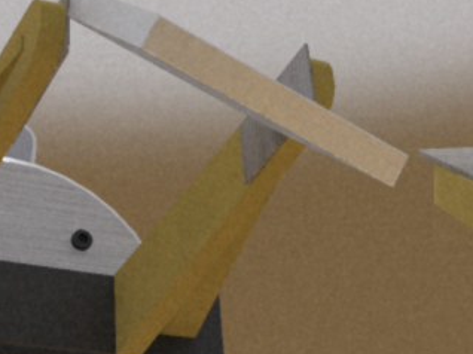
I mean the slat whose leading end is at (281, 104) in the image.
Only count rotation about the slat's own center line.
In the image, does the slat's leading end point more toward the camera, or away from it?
Toward

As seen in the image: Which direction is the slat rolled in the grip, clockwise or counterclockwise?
Clockwise
